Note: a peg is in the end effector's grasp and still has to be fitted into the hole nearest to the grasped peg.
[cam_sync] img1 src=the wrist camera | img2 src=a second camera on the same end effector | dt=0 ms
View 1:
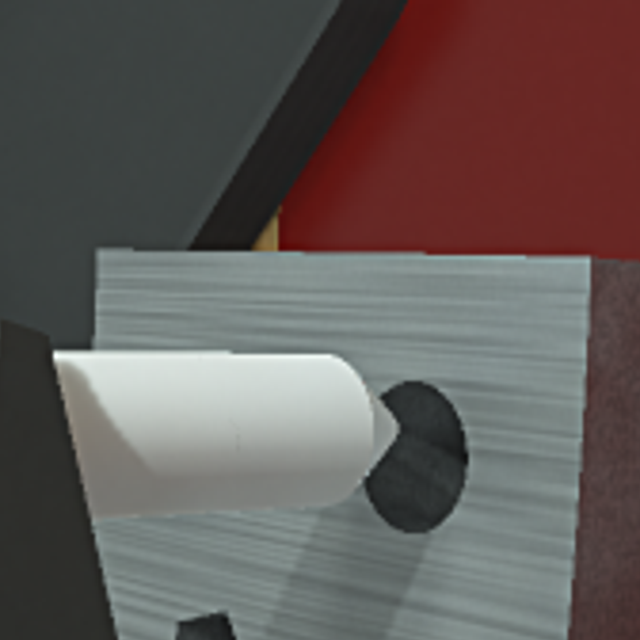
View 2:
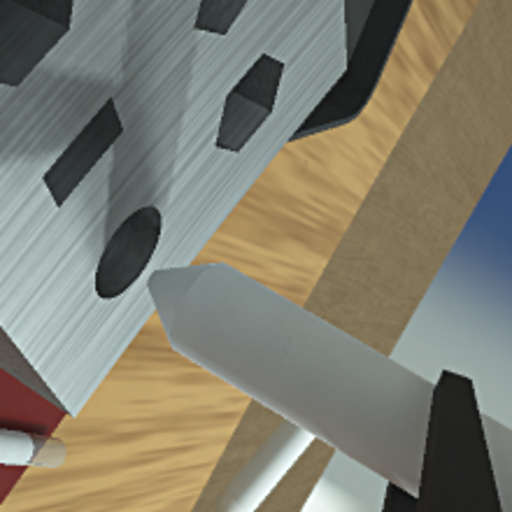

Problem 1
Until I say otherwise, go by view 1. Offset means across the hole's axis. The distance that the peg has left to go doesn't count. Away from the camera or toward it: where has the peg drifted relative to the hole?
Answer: Toward it
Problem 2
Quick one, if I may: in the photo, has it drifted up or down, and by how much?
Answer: Up, 3.4 mm
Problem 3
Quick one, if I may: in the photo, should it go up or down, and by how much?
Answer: Down, 3.4 mm
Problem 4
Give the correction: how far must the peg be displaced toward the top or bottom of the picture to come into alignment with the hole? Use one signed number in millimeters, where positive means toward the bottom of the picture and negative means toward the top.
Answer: +3.4 mm
